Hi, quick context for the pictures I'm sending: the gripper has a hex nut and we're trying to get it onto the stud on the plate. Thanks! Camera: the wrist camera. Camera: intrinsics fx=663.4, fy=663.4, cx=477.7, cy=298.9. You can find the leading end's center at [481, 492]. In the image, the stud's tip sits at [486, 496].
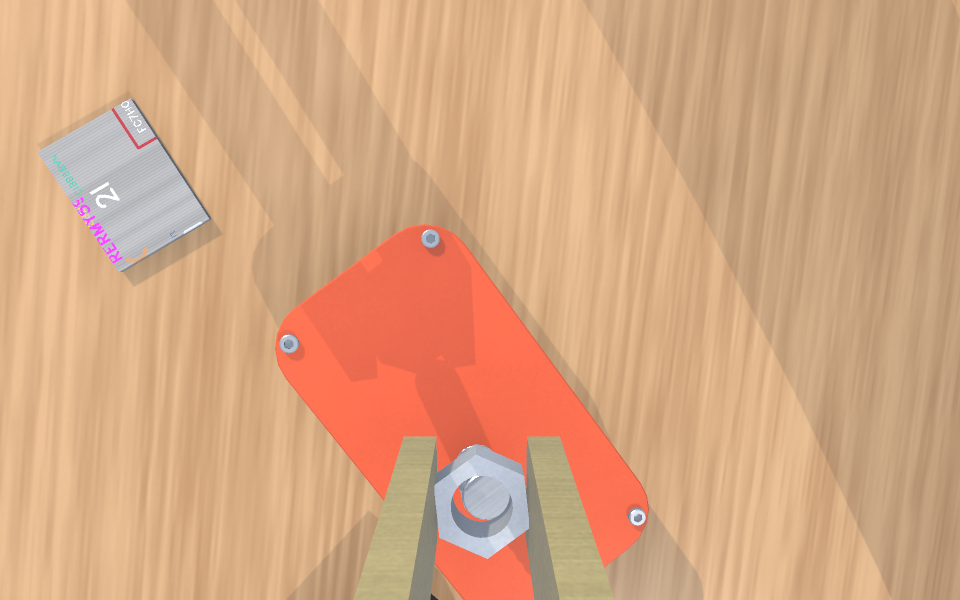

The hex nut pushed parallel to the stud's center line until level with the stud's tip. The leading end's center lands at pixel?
[477, 481]

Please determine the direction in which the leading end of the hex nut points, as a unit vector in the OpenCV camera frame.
[0.00, 0.00, 1.00]

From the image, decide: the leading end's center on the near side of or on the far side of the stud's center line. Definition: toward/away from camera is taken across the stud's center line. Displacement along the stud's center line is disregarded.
Near side

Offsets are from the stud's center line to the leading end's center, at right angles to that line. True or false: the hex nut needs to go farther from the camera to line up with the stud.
True

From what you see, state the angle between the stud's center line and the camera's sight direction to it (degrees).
22

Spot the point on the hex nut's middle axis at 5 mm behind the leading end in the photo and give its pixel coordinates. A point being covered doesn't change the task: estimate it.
[481, 500]

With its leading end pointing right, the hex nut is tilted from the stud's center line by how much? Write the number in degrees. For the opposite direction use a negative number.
5

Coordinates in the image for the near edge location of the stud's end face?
[479, 474]

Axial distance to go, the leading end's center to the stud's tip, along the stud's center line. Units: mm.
6.1 mm

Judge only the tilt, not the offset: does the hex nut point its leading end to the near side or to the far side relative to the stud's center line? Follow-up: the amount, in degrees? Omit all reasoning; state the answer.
6° to the far side

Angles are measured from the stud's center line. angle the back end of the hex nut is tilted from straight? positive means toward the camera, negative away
+6°
